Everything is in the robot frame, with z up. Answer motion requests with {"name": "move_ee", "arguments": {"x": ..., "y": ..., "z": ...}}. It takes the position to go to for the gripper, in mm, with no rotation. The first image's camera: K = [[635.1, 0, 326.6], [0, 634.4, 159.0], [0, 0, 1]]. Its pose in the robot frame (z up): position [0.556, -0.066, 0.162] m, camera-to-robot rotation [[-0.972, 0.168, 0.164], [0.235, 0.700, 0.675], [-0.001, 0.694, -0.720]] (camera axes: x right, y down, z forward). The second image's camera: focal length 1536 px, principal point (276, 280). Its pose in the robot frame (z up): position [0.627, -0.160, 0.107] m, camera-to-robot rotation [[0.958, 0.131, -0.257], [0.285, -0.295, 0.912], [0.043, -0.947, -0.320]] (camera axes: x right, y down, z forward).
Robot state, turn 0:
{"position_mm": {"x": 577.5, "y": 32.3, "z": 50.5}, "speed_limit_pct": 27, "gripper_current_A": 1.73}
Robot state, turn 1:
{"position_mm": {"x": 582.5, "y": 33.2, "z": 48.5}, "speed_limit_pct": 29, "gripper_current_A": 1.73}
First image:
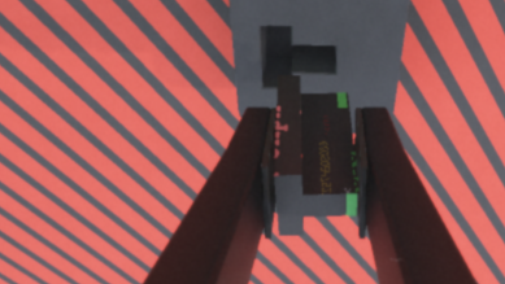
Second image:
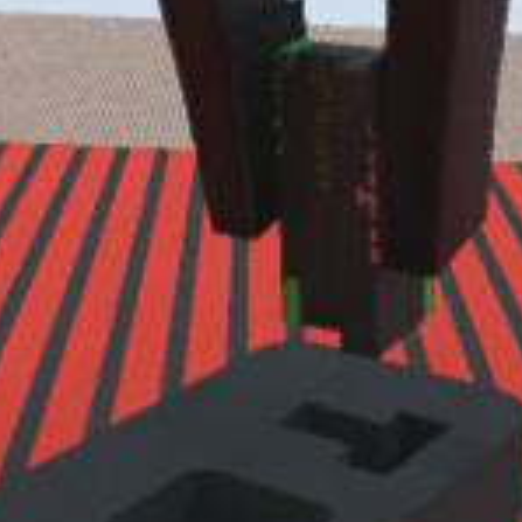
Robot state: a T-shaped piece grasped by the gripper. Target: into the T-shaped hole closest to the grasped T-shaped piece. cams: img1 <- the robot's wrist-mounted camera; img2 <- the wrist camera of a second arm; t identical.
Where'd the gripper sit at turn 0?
{"x": 577.5, "y": 32.3, "z": 50.5}
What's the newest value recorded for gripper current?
1.73 A
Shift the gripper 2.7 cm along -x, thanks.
{"name": "move_ee", "arguments": {"x": 555.5, "y": 33.2, "z": 48.5}}
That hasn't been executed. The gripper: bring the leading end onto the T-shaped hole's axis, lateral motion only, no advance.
{"name": "move_ee", "arguments": {"x": 585.4, "y": 27.8, "z": 48.5}}
